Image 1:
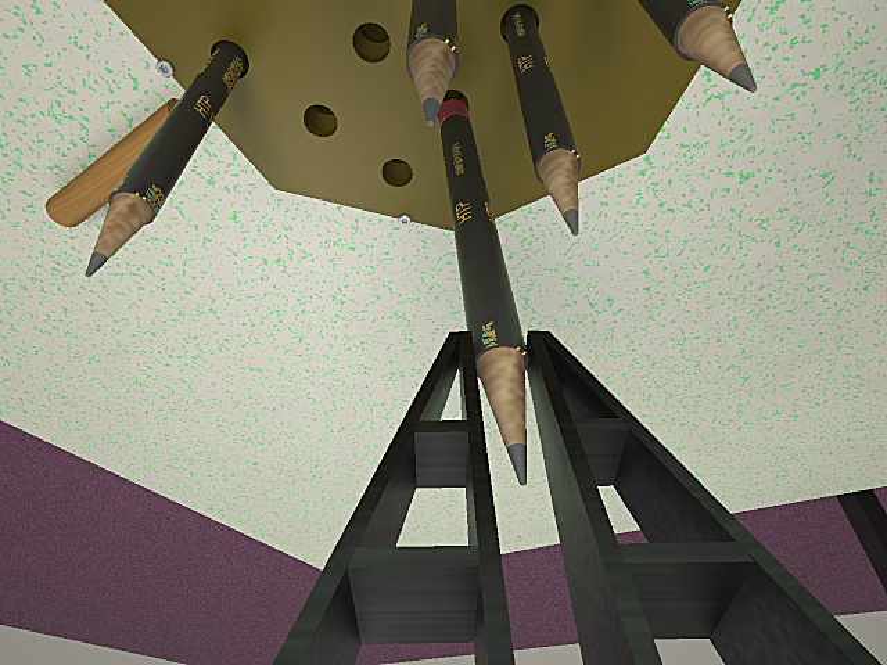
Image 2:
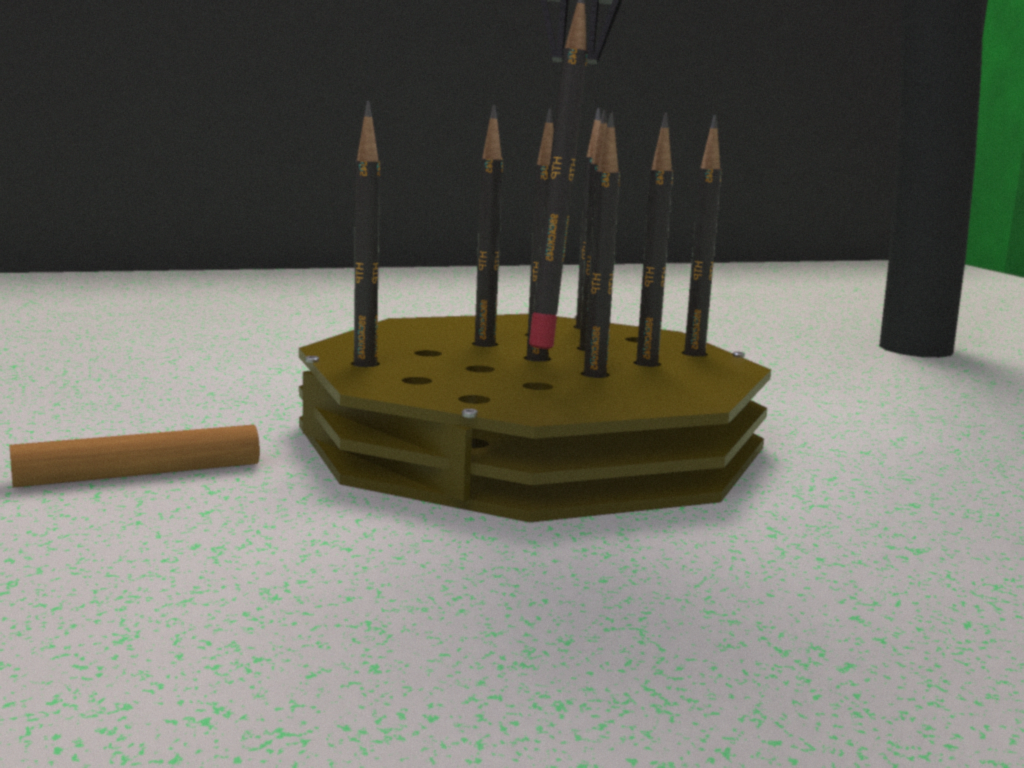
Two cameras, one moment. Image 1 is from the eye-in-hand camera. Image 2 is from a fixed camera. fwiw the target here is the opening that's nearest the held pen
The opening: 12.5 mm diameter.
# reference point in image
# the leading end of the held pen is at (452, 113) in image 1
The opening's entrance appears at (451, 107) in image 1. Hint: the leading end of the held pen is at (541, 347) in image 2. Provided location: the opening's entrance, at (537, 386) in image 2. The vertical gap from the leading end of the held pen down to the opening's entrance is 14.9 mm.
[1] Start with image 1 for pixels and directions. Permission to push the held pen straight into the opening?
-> No. Swing the held pen's rear end 3° left and 5° farther from the camera, pivoting on its leading end. Move the held pen 5 mm farther from the camera. Then guide it straight in.
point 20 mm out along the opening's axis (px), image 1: (452, 135)
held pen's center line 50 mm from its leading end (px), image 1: (466, 183)
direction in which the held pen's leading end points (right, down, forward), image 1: [-0.06, -0.68, 0.73]
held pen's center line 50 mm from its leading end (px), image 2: (555, 222)
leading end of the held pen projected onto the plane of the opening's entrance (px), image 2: (539, 383)
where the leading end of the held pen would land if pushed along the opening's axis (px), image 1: (452, 93)
